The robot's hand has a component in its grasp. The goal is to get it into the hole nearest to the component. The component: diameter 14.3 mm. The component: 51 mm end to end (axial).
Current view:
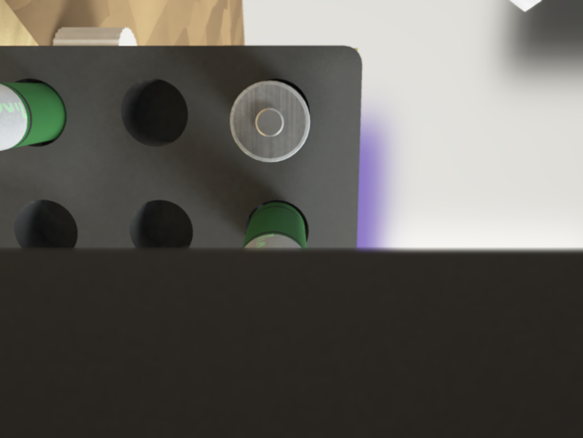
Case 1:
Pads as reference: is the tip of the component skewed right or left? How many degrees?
0 degrees
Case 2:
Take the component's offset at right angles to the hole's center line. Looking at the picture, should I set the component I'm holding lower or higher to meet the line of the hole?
lower
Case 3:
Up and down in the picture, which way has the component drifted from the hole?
Up
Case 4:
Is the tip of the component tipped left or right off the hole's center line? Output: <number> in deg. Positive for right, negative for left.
0
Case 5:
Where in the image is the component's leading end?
[276, 229]
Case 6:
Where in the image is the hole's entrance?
[276, 231]
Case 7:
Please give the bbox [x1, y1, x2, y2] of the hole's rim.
[245, 200, 308, 261]
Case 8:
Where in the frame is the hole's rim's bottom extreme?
[277, 261]
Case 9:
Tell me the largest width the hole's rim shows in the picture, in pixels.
64 px
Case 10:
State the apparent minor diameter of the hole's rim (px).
61 px
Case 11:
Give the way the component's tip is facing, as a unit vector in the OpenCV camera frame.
[0.00, -0.23, 0.97]
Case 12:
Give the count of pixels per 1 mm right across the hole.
3.9
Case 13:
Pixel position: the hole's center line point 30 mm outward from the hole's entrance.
[272, 269]
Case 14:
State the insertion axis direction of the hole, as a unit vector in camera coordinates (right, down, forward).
[0.01, -0.23, 0.97]
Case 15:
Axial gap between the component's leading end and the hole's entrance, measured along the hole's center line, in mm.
Can't tell exactly when looking along the axis: about 0 to 4 mm. A side view would help.
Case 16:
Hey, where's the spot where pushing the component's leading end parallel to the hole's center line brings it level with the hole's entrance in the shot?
[276, 228]
